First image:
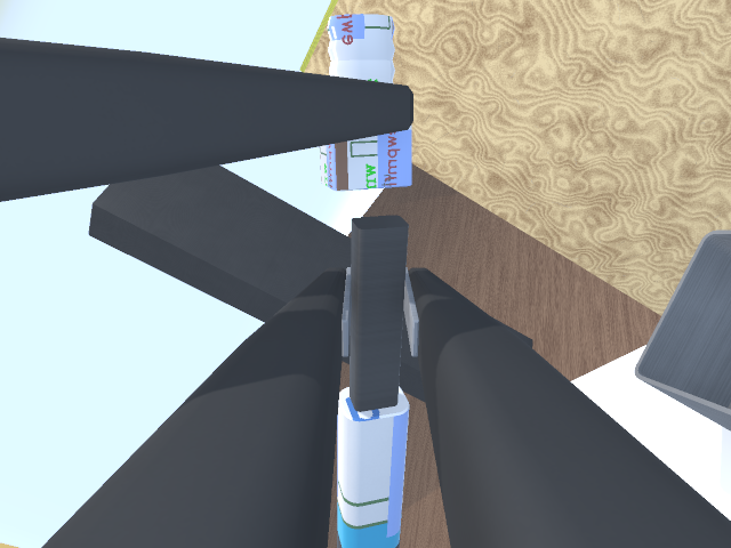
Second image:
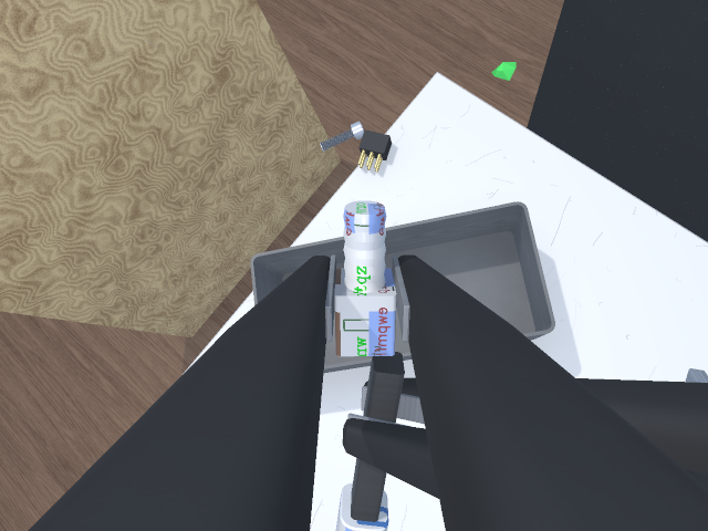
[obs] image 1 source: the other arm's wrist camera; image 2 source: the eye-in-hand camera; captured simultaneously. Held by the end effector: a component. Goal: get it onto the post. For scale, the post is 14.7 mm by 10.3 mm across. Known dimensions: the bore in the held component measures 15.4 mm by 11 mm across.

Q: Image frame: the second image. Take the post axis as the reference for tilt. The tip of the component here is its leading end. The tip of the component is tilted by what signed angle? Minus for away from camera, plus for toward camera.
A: -2°
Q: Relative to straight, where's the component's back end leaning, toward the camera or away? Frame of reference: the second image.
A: It's leaning toward the camera.
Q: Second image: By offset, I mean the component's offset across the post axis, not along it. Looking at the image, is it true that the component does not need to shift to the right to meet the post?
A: No
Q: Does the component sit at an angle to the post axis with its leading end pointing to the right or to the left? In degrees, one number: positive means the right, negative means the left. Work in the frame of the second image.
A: 7
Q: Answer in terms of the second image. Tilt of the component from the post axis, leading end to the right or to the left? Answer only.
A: Right
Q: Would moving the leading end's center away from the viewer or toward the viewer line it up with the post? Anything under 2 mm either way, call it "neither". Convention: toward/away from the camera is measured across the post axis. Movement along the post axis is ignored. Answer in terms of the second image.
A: Away
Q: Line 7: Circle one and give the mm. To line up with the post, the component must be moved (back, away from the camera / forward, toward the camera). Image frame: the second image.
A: Back, away from the camera, 3 mm
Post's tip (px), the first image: [379, 222]
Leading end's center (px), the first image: [365, 184]
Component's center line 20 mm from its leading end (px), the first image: [363, 112]
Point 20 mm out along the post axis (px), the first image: [382, 150]
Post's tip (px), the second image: [388, 361]
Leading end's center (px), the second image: [364, 338]
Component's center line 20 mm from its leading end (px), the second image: [364, 281]
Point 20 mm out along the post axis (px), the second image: [397, 307]
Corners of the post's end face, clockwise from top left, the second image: [372, 348], [402, 352], [405, 375], [373, 371]
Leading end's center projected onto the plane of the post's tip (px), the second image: [361, 361]
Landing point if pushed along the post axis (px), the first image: [364, 212]
